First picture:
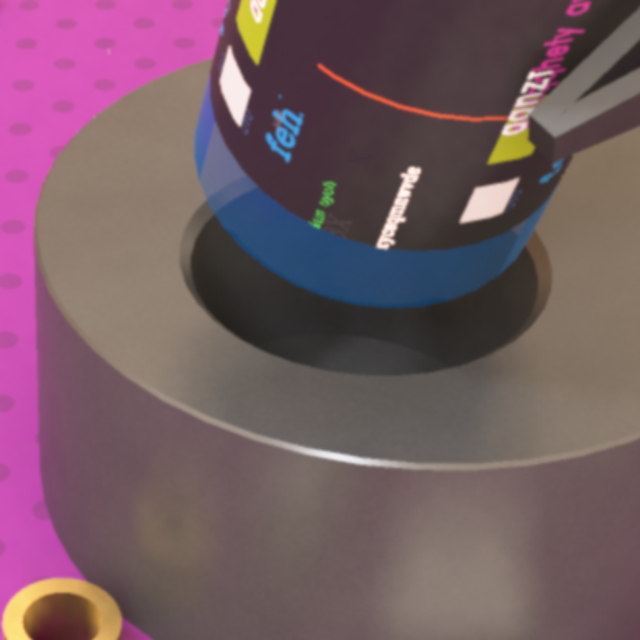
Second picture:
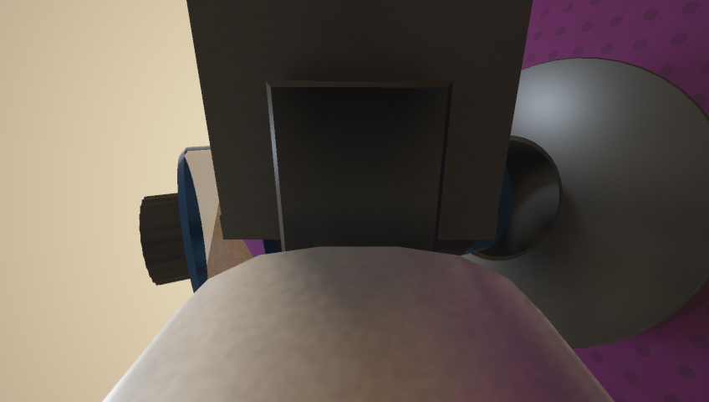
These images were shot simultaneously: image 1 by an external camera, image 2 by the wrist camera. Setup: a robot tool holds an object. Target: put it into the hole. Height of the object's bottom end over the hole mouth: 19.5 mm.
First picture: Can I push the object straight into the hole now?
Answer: No. Swing the object's tail end 10° to the left and 17° away from the viewer, pivoting on its leading end. Move the object 1.4 mm to the right and 2.3 mm away from the viewer. Then slide it straight in.
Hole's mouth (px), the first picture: (363, 258)
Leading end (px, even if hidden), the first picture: (364, 169)
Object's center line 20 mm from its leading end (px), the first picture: (395, 90)
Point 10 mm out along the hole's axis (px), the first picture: (368, 210)
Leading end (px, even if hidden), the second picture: (464, 190)
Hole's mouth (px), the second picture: (493, 197)
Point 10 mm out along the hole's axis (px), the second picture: (481, 194)
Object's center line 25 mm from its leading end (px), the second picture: (420, 197)
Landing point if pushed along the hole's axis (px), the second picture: (488, 196)
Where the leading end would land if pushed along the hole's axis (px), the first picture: (354, 264)

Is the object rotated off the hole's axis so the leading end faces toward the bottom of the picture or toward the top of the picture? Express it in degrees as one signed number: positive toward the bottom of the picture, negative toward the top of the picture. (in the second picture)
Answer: -17

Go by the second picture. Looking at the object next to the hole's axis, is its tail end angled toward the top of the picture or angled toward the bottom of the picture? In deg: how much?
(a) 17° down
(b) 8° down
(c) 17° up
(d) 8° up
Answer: a
